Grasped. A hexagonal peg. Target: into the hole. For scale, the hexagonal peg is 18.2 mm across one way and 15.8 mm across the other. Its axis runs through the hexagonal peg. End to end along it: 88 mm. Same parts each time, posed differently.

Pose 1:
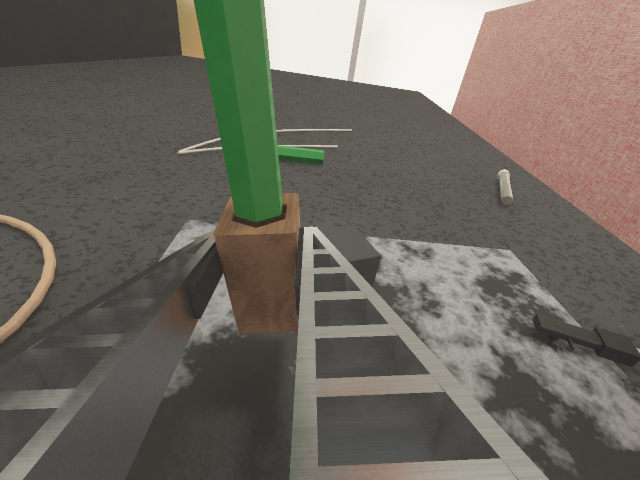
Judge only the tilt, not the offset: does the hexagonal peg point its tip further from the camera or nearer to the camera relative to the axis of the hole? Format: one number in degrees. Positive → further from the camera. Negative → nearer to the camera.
0

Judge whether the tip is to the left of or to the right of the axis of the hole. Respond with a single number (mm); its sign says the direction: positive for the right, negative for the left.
0.0

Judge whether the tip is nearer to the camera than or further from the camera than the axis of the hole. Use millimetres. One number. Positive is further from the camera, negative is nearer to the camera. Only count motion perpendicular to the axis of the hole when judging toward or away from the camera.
0.0

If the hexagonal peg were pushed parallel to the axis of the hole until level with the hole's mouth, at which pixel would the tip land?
(260, 211)

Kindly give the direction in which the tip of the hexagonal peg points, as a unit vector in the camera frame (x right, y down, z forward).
[0.01, 0.83, 0.56]

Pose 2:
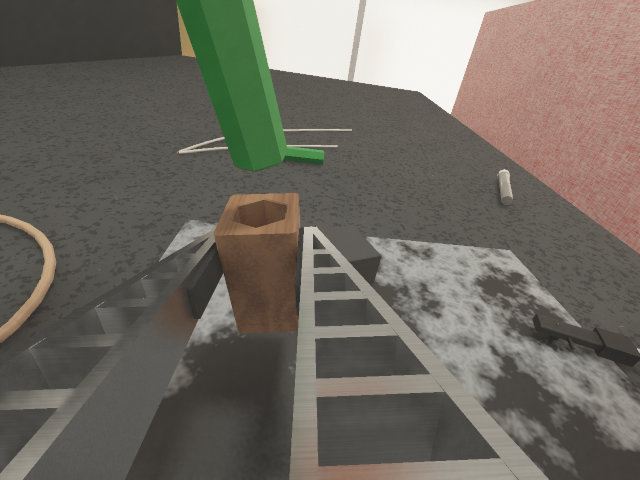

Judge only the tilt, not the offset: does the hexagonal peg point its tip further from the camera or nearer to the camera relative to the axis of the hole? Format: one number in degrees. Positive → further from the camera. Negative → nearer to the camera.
+2

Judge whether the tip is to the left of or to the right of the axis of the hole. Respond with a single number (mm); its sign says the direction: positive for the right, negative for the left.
+3.0

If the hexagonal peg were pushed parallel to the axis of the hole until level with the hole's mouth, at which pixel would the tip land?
(268, 211)

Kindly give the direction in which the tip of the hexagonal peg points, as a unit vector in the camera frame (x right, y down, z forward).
[0.15, 0.78, 0.61]

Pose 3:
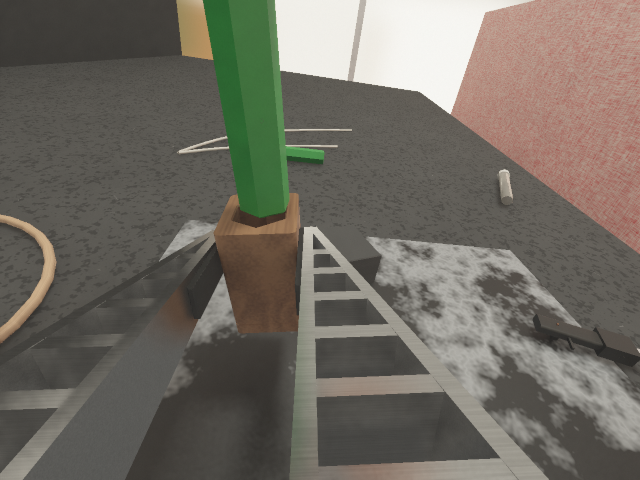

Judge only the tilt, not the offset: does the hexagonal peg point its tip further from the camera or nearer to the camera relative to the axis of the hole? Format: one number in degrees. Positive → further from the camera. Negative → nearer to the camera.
+1

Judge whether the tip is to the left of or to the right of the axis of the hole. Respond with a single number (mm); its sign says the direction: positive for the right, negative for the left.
+2.2

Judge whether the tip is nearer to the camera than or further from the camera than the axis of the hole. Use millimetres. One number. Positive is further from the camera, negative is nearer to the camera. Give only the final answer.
+0.1

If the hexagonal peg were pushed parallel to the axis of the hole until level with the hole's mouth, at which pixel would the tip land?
(266, 210)

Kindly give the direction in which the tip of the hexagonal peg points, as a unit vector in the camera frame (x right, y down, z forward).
[0.01, 0.82, 0.57]

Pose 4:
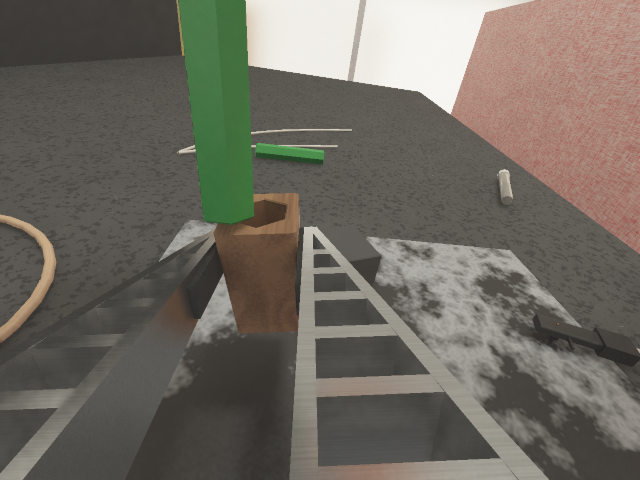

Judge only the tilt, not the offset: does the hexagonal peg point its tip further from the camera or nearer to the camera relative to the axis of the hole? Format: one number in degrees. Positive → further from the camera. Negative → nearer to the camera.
-7

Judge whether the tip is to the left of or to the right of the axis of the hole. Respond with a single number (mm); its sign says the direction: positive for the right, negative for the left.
-11.0

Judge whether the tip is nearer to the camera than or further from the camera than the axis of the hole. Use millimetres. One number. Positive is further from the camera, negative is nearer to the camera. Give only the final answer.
-3.8

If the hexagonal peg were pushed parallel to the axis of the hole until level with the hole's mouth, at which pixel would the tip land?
(229, 221)

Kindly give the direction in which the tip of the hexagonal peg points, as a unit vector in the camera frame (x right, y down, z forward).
[-0.06, 0.90, 0.43]

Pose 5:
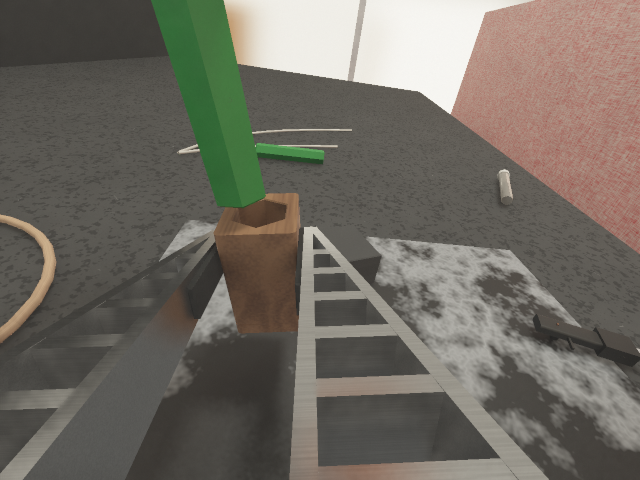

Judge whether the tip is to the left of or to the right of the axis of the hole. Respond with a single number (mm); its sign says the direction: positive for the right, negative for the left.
-5.4

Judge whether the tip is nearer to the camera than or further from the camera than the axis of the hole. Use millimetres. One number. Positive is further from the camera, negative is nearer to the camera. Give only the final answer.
-1.8

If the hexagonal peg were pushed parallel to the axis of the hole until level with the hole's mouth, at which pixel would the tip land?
(245, 216)

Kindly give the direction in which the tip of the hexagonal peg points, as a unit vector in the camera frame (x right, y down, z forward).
[0.09, 0.82, 0.57]

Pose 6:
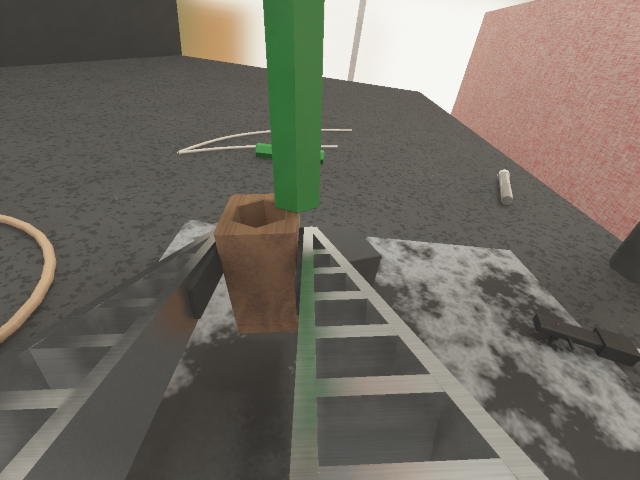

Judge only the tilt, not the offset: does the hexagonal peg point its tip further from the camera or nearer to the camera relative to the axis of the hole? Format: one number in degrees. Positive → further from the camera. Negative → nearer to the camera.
-1

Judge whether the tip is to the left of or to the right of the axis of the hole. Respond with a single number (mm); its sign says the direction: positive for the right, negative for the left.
+13.8

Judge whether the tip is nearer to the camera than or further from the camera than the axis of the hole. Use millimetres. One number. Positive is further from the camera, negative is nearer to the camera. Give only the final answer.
+3.2

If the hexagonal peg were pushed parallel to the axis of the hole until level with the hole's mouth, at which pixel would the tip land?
(297, 204)

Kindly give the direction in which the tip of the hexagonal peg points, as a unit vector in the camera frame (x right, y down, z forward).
[-0.03, 0.84, 0.55]

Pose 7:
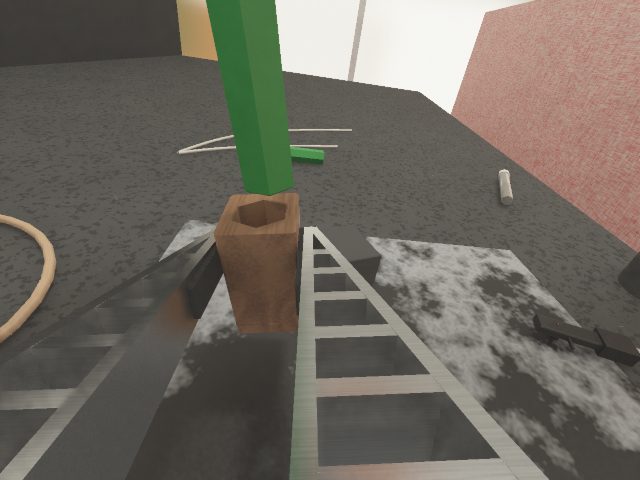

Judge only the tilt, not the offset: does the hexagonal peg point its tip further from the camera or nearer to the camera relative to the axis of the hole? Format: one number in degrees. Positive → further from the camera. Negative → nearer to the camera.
+1

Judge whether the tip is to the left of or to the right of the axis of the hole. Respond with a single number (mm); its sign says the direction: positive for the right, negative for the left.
+4.5

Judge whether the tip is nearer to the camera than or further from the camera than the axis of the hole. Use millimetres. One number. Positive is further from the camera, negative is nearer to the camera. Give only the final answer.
-2.6

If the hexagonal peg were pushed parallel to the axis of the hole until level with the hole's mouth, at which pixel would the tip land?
(273, 213)

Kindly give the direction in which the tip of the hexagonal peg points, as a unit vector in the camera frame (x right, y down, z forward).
[0.04, 0.81, 0.58]

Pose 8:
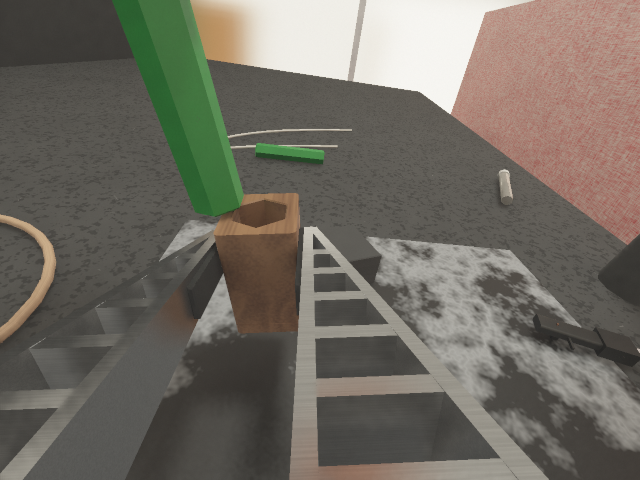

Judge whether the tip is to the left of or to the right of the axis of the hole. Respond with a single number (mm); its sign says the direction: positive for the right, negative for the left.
-13.2

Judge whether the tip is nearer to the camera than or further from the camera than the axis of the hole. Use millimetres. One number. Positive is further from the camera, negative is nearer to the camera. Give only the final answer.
+5.5

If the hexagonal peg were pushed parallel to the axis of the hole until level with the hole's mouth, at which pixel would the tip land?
(222, 210)

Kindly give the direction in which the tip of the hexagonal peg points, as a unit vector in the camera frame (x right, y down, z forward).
[0.11, 0.81, 0.57]
